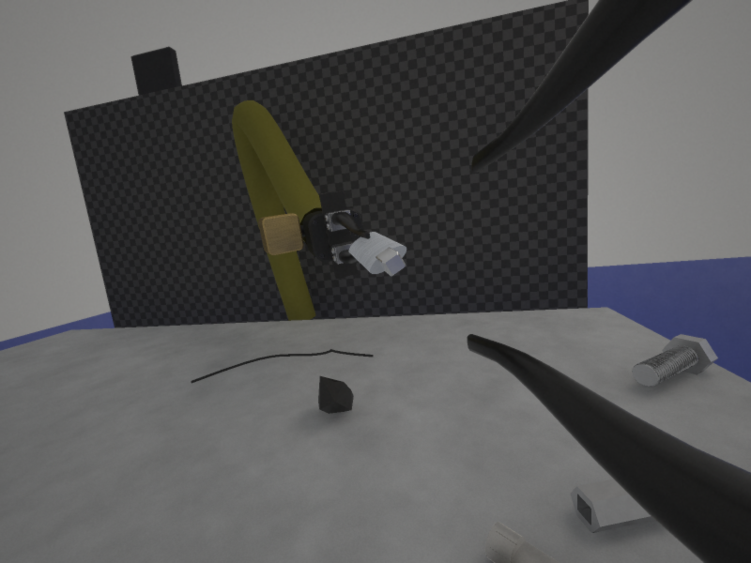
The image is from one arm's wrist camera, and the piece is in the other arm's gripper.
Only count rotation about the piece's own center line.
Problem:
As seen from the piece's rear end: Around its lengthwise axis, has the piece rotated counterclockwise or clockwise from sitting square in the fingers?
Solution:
Clockwise
